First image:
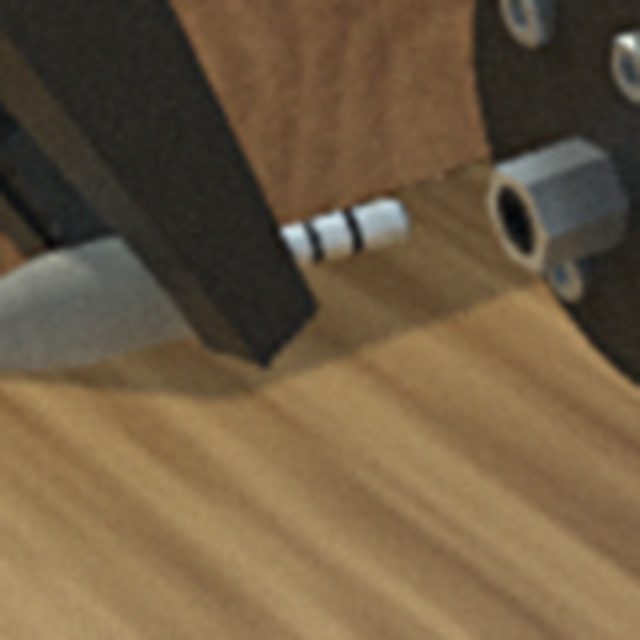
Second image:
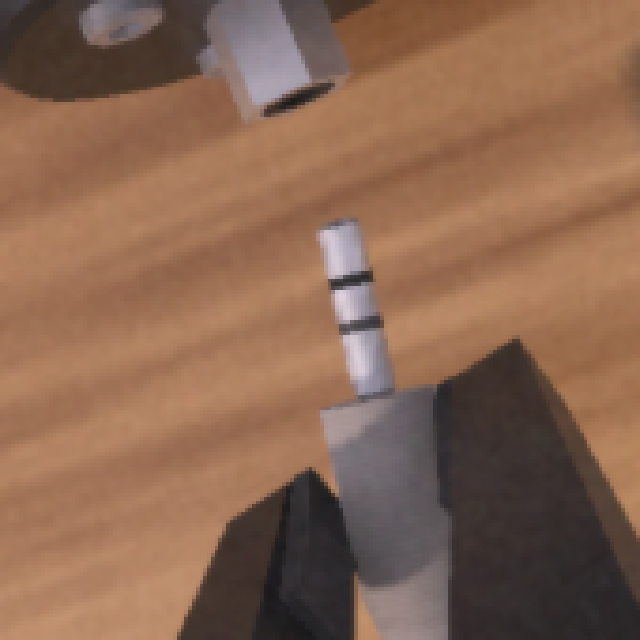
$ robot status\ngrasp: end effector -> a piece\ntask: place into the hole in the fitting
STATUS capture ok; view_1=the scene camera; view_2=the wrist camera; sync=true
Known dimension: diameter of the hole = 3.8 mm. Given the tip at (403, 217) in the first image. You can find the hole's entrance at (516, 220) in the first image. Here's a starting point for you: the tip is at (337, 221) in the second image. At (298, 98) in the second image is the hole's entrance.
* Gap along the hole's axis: 10.5 mm
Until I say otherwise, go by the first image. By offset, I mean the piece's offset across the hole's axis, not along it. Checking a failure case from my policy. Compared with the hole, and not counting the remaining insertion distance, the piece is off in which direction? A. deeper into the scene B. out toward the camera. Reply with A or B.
B
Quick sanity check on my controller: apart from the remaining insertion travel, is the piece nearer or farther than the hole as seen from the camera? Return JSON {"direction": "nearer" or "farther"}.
{"direction": "nearer"}
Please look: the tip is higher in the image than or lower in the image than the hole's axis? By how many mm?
Higher, 3.5 mm
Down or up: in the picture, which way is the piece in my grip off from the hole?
up
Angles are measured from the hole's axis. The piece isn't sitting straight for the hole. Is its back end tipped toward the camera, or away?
Away
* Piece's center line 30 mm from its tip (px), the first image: (54, 313)
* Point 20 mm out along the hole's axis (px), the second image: (394, 332)
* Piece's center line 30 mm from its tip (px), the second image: (420, 591)
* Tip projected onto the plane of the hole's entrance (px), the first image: (510, 178)
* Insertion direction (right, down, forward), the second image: [-0.38, -0.92, -0.09]
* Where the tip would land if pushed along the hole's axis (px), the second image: (285, 94)
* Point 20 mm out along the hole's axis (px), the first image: (311, 297)
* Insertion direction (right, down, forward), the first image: [0.76, -0.38, 0.52]
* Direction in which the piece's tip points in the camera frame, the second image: [-0.22, -0.97, -0.14]
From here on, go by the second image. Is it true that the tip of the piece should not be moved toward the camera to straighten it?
Yes
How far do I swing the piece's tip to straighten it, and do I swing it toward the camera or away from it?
2°, away from the camera
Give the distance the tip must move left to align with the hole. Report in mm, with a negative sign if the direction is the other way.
-0.8
